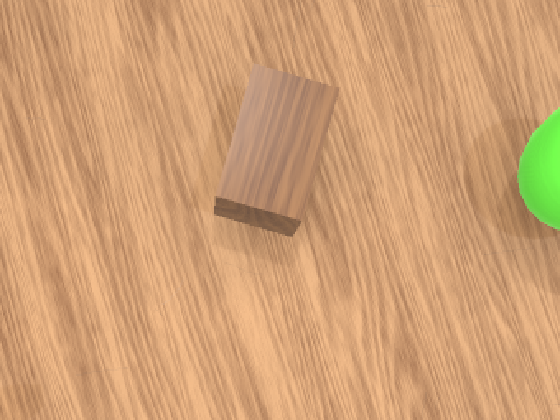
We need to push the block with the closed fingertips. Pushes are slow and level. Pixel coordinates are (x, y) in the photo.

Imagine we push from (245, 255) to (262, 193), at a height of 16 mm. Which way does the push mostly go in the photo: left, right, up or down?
up

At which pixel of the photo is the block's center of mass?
(273, 154)

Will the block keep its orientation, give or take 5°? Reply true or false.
true
